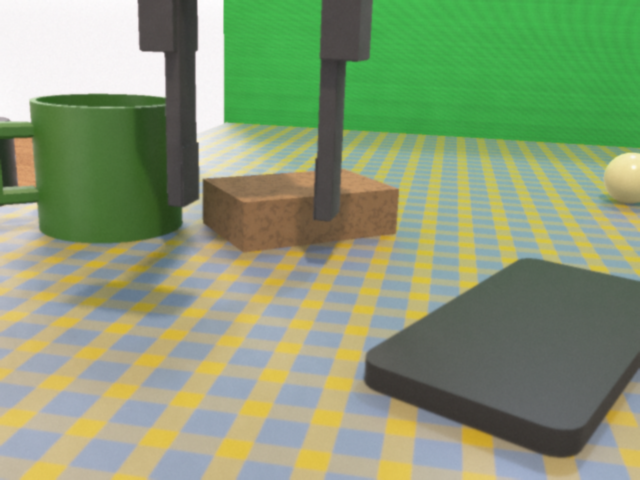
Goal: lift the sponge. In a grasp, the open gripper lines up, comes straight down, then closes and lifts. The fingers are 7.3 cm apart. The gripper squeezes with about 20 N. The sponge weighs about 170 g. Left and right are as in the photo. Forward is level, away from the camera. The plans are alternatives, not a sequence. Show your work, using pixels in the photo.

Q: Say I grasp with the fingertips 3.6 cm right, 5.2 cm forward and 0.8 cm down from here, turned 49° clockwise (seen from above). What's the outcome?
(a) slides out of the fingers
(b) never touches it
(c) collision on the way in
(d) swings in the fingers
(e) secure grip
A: Open fingertips: (293, 191) and (347, 218)
Their height above the table: 1.9 cm
Way in: a finger hits the sponge at (278, 177).
Answer: c

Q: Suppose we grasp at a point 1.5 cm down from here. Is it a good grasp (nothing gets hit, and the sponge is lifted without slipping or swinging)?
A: Open fingertips: (192, 229) and (316, 242)
Their height above the table: 1.2 cm
Way in: clear.
The fingers overlap it by 1.8 cm from their tips.
They meet a corner or a slope.
That's too steep for friction to hold.
Answer: No
